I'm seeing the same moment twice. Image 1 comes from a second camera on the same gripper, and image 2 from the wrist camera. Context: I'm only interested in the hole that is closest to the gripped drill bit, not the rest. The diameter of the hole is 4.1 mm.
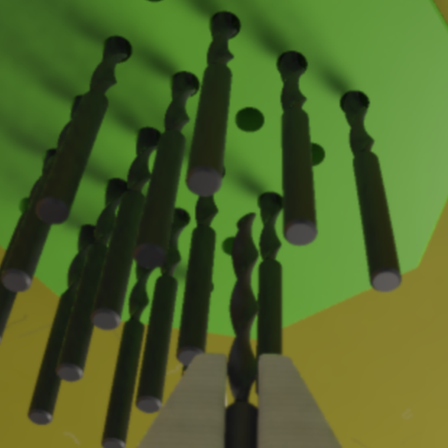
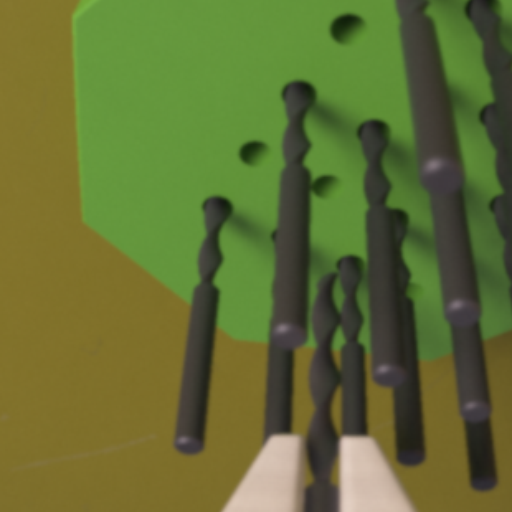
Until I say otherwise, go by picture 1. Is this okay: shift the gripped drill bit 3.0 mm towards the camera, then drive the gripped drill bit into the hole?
Not yet. Tilt the gripped drill bit's tail end 5° towards the camera, pivoting on its leading end. Then make that move, and push it straight in.
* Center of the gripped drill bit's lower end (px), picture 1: (246, 220)
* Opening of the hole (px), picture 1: (249, 119)
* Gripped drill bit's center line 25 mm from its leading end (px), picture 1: (242, 396)
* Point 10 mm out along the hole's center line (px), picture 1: (247, 158)
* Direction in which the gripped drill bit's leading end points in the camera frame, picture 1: [0.03, -0.82, 0.58]
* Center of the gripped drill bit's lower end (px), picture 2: (327, 280)
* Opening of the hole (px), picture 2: (327, 187)
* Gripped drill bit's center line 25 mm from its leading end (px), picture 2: (322, 475)
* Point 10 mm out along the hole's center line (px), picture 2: (327, 242)
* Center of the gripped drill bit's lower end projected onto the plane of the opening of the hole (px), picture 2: (327, 168)
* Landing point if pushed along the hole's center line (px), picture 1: (249, 138)
